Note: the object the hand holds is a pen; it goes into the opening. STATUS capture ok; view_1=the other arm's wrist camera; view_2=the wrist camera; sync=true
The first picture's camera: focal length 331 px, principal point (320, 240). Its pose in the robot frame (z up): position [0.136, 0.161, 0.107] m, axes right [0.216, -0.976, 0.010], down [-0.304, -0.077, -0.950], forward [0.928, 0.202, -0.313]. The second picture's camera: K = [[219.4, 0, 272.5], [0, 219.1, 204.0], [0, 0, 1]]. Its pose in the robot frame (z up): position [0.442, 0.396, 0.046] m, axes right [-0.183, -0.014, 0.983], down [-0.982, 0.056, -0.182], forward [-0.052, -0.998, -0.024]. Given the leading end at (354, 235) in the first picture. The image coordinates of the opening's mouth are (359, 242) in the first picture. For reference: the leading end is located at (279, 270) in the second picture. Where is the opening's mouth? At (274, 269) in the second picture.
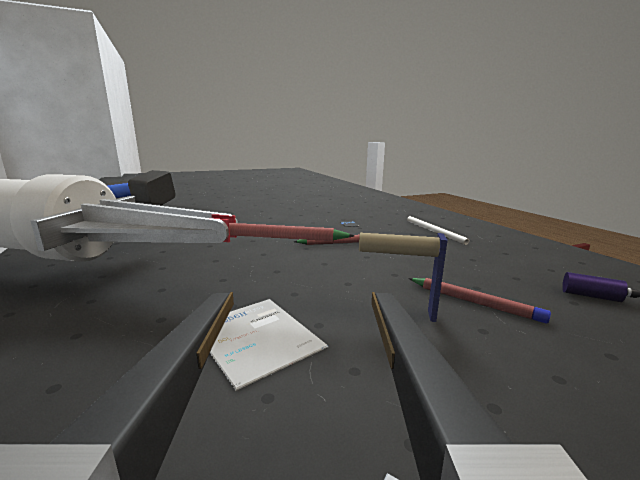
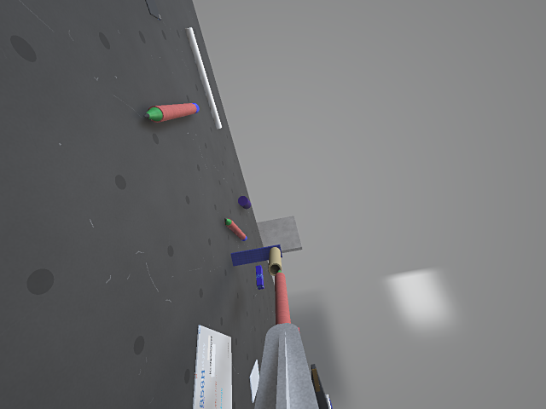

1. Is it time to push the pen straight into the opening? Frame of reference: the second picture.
No. Tilt the pen's rear end 2.3° toward the viewer, pivoting on its leading end. Move the pen 4.4 mm to the left and 0.8 mm away from the viewer. Then slide it straight in.
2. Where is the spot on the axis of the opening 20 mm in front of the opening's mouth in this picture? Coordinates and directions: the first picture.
(332, 240)
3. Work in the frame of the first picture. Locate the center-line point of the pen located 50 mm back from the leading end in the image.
(287, 232)
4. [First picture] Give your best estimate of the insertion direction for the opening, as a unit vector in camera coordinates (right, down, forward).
[0.98, 0.07, -0.17]
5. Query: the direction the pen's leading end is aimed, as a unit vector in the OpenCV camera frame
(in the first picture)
[0.99, 0.06, -0.13]
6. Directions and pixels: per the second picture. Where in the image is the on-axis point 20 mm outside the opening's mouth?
(274, 277)
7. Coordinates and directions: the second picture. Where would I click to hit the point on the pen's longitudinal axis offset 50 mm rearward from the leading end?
(281, 298)
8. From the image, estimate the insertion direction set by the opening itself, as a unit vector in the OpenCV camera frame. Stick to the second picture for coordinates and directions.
[0.01, -0.09, 1.00]
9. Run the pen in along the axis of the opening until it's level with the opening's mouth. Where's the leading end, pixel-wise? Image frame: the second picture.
(279, 268)
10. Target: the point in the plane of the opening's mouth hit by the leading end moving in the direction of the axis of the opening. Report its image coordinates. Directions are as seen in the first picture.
(359, 236)
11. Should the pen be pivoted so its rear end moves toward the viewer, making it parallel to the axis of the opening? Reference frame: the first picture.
No
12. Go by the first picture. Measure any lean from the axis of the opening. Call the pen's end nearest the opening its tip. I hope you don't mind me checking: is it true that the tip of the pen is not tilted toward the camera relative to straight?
Yes
